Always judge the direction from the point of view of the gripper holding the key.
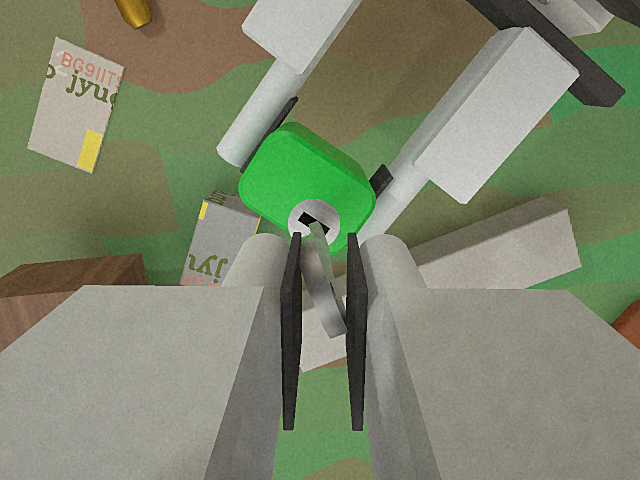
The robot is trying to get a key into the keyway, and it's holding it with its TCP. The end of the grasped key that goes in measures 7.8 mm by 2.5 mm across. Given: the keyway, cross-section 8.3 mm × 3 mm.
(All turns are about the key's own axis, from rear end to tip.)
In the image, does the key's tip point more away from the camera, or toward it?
away

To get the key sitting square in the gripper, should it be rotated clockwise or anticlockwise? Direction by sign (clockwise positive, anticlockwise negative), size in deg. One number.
+21
